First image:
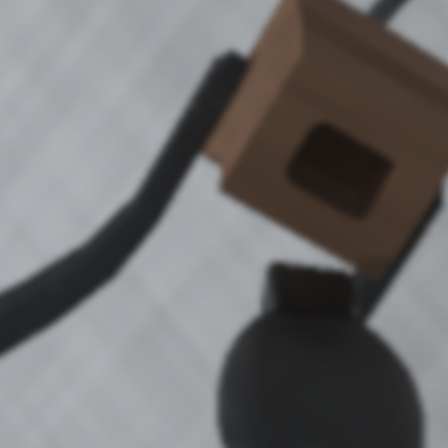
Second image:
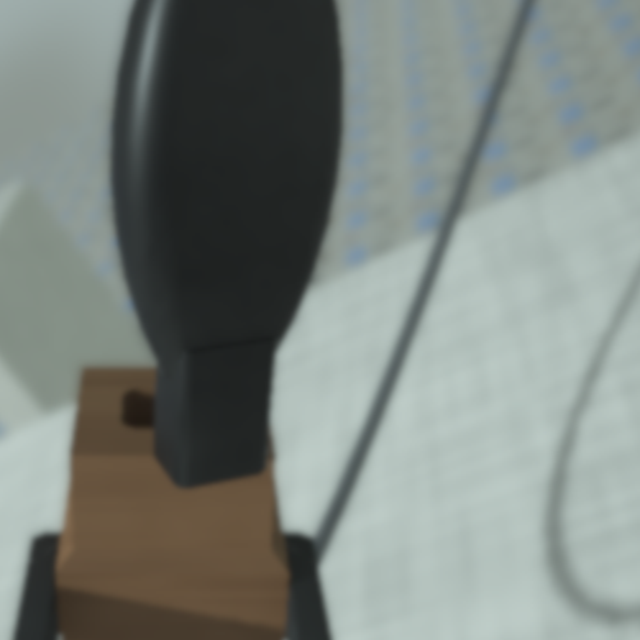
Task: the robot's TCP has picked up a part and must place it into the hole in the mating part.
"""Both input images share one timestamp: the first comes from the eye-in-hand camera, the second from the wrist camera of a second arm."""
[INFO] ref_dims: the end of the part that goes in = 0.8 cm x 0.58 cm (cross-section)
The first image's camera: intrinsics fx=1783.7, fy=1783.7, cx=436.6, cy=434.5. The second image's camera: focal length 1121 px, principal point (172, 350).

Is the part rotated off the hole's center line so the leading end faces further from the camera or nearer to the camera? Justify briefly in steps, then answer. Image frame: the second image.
If it were straight, the part would be seen about 55° from end-on
It's seen about 58° from end-on
Its tail end leans 58 - 55 = 3° further from the camera, so its leading end points nearer to the camera
Answer: Nearer

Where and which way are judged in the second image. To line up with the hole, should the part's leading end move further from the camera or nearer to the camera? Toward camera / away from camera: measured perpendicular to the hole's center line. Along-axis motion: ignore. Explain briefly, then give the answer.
The second image: leading end at (209, 464), hole at (172, 407)
The first image: leading end at (305, 292), hole at (340, 171)
Let g be the gap along the axis, d the offset away from the second image's camera, and s the offset to the right in the second image
s ≈ 3.2 mm
In the second image it looks -4.4 mm out along the axis: 0.85 g + 0.53 d - 0.01 s = -4.4
In the first image it looks 10.9 mm out along the axis: 0.33 g - 0.78 d + 0.54 s = 10.9
Solving: g = 1.7 mm, d = -11.0 mm
Answer: Further

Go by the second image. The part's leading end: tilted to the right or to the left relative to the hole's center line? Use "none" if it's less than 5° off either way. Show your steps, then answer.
Leading end at (209, 464)
30 mm back along its center line: (231, 84)
If it were straight, that would be at (216, 88)
The difference has a component of 15.2 px to the right
At about 15.02 px/mm, that's 15.2 / 15.02 = 1.0 mm
Its tail end leans asin(1.0 / 30) = 2° that way, so its leading end points to the left
Answer: none

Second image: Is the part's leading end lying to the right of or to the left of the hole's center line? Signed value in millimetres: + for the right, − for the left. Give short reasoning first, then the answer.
Leading end at (209, 464), hole at (172, 407)
Gap along the axis ≈ 1.7 mm
Pushed straight in, it lands at (209, 481)
Its miss has a component of 37.6 px to the right
Scale that way ≈ 11.89 px/mm
Offset = 37.6 / 11.89 = 3.2 mm
Answer: 3.2

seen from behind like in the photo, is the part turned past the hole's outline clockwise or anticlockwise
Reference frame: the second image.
anticlockwise
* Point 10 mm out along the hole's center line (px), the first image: (342, 210)
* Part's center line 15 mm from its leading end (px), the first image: (313, 357)
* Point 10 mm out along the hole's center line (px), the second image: (172, 306)
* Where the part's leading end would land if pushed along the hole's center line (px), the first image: (305, 285)
